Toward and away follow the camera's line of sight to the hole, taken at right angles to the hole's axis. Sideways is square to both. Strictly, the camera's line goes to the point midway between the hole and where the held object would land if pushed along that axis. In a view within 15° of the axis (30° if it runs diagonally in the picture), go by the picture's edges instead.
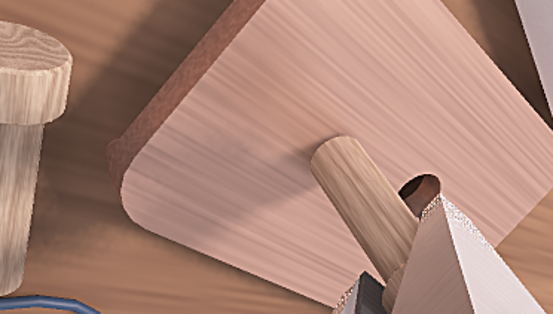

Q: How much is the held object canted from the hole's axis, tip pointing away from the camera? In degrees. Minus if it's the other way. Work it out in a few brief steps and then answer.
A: If it were straight, the held object would be seen about 46° from end-on
It's seen about 47° from end-on
Its back end leans 47 - 46 = 1° away from the camera, so its tip points toward the camera
=> -1

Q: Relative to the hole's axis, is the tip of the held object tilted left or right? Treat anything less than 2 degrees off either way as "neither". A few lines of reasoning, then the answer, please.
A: Tip at (336, 159)
20 mm back along its center line: (388, 232)
If it were straight, that would be at (394, 227)
The difference has a component of 7.6 px left
At about 6.14 px/mm, that's 7.6 / 6.14 = 1.2 mm
Its back end leans asin(1.2 / 20) = 3° that way, so its tip points right
=> Right

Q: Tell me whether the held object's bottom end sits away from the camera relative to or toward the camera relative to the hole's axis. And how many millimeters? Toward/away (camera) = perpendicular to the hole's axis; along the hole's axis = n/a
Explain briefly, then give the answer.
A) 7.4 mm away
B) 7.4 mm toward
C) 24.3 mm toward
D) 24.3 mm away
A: Tip at (336, 159), hole at (417, 197)
Gap along the axis ≈ 0.5 mm
Pushed straight in, it lands at (334, 157)
Its miss has a component of 84.0 px toward the camera
Scale that way ≈ 3.45 px/mm
Offset = 84.0 / 3.45 = 24.3 mm
=> C
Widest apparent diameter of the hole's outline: 57 px
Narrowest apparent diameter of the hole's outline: 35 px
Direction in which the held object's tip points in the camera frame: [-0.48, -0.66, 0.58]
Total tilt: 4 degrees
